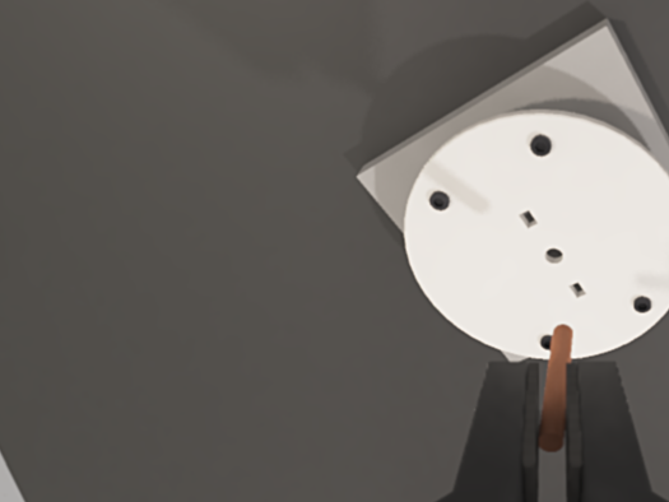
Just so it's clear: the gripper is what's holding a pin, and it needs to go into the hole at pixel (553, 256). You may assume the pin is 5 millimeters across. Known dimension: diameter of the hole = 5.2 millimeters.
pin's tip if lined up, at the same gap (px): [542, 327]

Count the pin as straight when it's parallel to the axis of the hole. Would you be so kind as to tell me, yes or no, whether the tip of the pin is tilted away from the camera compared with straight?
Yes

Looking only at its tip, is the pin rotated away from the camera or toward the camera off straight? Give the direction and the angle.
Away from the camera, 7°
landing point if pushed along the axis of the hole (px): [572, 260]
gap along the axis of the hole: 31 mm
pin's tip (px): [563, 332]
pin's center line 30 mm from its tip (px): [553, 415]
